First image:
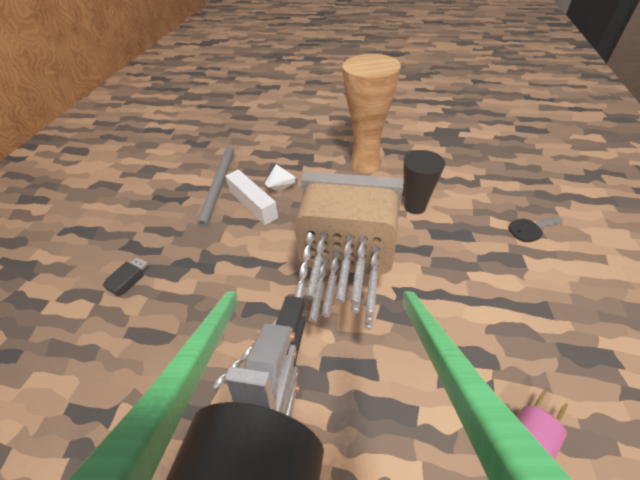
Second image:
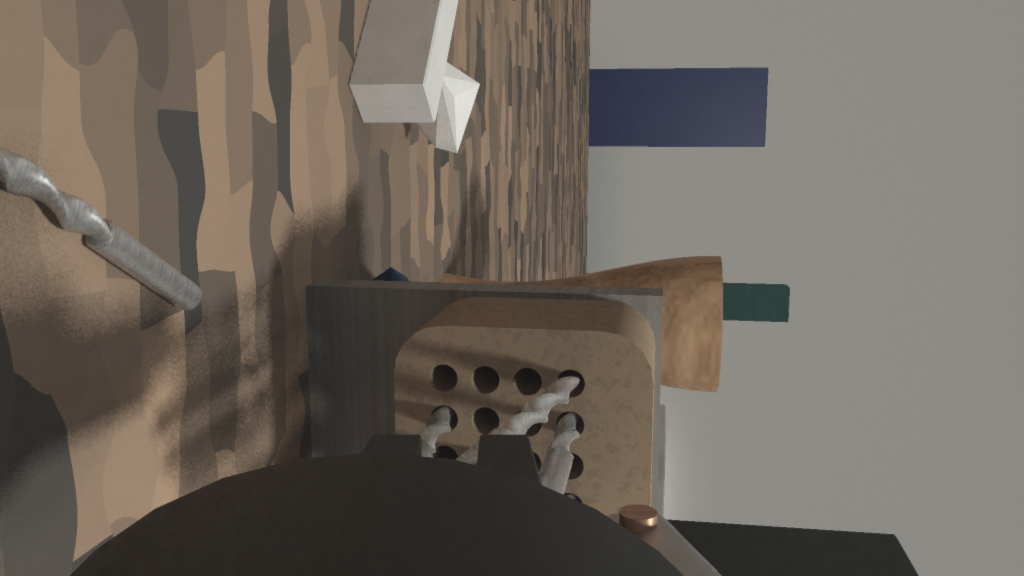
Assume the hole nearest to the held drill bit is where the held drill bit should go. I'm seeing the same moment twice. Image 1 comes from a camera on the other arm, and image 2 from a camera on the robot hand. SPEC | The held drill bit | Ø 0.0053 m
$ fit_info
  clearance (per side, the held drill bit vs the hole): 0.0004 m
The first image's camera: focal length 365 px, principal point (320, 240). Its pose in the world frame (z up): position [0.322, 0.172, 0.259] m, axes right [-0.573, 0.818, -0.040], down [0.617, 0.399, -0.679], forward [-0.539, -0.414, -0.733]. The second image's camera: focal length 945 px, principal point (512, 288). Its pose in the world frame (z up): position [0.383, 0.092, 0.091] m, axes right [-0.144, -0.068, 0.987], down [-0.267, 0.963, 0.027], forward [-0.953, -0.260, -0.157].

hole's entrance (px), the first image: (311, 233)
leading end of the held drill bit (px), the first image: (311, 234)
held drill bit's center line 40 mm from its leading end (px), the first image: (300, 286)
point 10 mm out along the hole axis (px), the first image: (308, 244)
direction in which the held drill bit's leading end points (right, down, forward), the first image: [0.16, -0.85, 0.50]
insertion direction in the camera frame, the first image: [0.17, -0.73, 0.66]
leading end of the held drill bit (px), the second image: (569, 385)
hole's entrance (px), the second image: (570, 383)
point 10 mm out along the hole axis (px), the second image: (565, 396)
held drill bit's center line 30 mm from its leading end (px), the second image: (520, 426)
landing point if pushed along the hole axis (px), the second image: (569, 384)
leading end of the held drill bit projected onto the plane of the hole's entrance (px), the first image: (311, 233)
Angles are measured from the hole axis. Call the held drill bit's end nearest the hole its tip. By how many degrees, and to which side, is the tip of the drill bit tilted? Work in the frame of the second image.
11° to the right
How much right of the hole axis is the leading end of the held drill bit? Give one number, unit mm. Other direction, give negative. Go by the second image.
-0.1
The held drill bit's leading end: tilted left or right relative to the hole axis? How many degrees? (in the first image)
left, 3 deg
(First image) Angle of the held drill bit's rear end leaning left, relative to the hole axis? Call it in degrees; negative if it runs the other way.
-3
